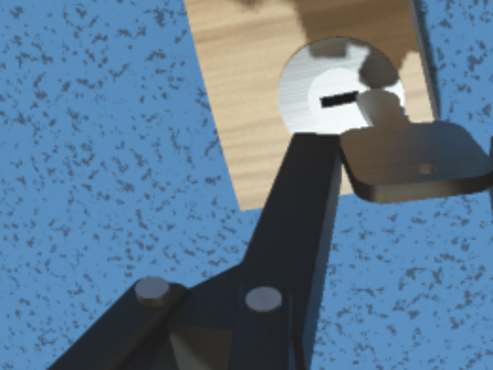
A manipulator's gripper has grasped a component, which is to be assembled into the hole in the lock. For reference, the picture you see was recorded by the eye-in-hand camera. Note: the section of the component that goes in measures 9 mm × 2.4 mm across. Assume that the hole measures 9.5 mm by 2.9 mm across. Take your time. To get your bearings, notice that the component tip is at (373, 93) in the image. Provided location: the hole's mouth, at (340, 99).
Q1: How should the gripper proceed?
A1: Tilt the component's back end 17 degrees to the left, pivoting on its leading end. Roll it 13 degrees anticlockwise, as seen from its back end. Shift the component 7 mm to the left and 5 mm further from the camera. Then guide it straight in.
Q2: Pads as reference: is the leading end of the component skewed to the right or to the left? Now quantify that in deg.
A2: Left, 16 degrees
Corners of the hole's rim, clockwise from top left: (319, 97), (358, 89), (361, 101), (321, 109)
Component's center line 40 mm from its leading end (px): (421, 172)
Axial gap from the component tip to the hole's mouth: 3 mm
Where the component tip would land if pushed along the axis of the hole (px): (374, 90)
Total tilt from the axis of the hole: 17 degrees
